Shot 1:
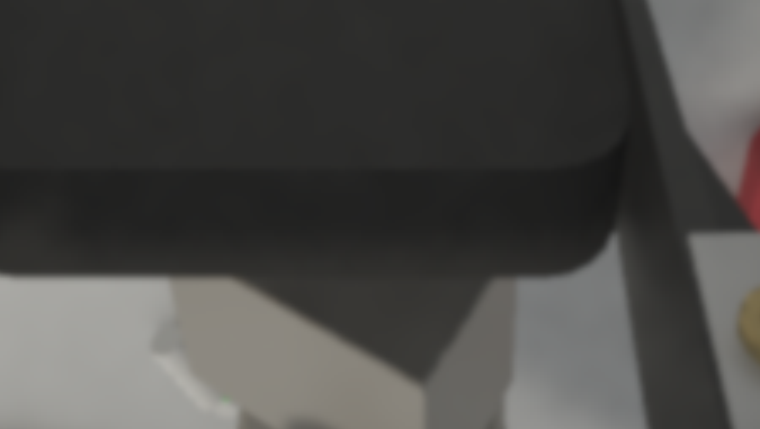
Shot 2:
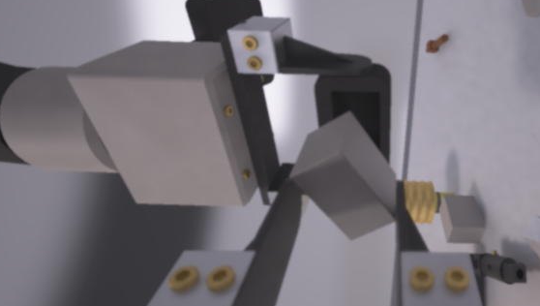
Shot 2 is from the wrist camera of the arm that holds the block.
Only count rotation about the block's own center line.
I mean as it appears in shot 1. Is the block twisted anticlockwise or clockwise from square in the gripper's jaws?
clockwise

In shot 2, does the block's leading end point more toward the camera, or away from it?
away

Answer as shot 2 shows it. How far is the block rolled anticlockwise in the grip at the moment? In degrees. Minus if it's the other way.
32

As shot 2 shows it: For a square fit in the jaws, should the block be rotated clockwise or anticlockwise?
clockwise
